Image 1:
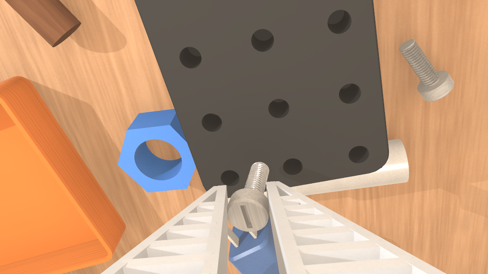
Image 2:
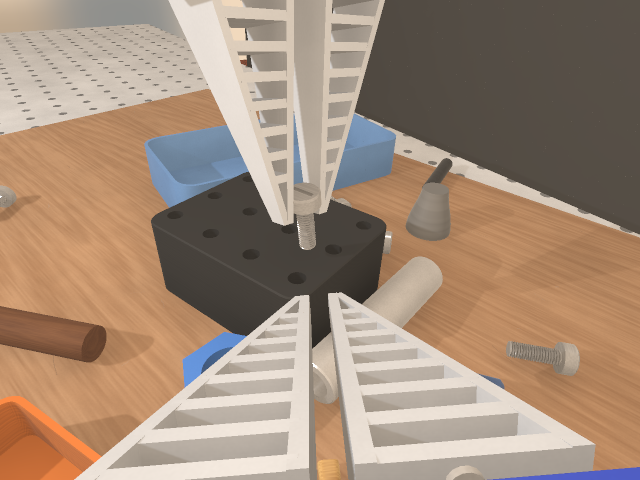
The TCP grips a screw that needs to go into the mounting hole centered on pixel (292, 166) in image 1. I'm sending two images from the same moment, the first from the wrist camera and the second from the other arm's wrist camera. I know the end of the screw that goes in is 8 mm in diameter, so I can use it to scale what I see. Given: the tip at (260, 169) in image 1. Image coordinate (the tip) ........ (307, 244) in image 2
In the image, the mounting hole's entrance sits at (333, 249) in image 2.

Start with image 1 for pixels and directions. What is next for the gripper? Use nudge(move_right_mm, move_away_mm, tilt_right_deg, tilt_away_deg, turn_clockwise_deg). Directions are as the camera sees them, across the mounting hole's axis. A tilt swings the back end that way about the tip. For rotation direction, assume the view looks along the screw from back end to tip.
nudge(13.8, 3.5, 8, -1, 0)
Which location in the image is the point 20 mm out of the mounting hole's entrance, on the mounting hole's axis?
(295, 194)
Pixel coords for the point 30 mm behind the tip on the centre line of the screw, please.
(246, 216)
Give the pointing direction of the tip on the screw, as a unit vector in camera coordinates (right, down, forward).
[0.19, -0.49, 0.85]
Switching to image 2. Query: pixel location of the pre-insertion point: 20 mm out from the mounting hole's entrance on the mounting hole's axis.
(335, 214)
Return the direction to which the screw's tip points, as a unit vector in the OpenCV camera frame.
[0.05, 0.75, 0.66]
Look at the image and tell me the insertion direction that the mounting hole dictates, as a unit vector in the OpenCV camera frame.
[-0.03, 0.82, 0.57]
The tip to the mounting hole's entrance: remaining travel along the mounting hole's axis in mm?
7 mm
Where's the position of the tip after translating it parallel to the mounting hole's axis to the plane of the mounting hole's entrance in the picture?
(307, 256)
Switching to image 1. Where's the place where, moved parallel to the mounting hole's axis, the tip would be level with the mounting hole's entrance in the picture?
(260, 160)
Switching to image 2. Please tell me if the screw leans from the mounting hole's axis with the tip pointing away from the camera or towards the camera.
away
